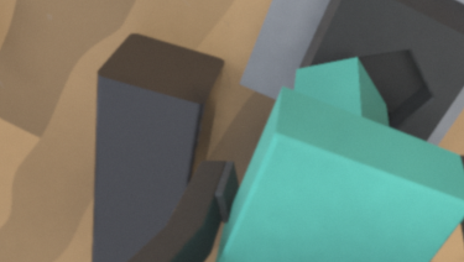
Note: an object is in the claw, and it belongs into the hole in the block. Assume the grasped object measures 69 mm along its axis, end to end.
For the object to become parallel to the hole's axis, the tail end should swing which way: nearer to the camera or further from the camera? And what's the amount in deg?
0 degrees
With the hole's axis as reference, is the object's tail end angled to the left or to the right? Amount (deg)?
3 degrees right
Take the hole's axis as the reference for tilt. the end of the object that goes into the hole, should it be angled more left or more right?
right
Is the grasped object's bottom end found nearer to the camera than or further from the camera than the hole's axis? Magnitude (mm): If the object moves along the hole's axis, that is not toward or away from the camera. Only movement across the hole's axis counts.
3.2 mm nearer
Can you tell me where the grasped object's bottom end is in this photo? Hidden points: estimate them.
(335, 100)
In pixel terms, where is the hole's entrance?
(385, 91)
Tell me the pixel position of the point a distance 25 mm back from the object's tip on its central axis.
(336, 142)
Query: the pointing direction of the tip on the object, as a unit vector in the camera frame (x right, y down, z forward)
[-0.02, -0.62, 0.78]
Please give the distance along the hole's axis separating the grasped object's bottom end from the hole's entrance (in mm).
13.1
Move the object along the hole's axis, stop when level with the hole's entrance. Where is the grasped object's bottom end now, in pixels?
(337, 82)
